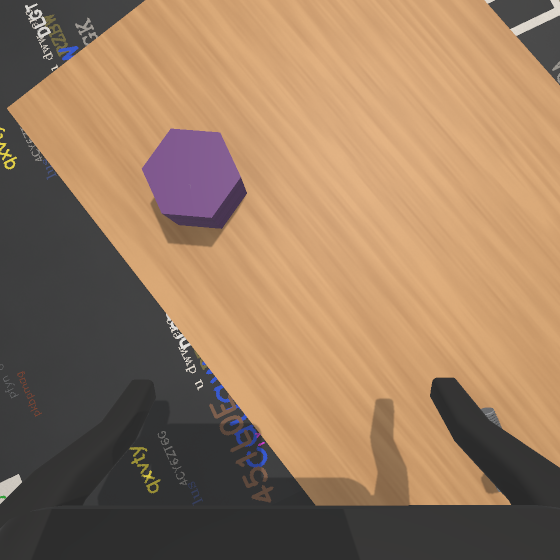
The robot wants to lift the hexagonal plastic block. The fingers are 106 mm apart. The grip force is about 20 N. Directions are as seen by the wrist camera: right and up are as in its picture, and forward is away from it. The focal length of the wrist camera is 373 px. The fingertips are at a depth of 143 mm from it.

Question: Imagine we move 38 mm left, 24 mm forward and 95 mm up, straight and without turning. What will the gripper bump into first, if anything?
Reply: Nothing
